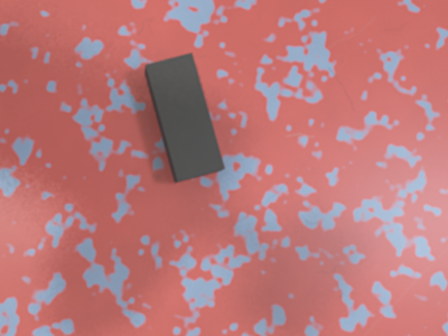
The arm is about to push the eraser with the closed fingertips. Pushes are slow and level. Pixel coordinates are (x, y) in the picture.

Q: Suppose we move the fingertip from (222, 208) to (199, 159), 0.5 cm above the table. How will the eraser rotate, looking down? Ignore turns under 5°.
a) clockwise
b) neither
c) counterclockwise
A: b
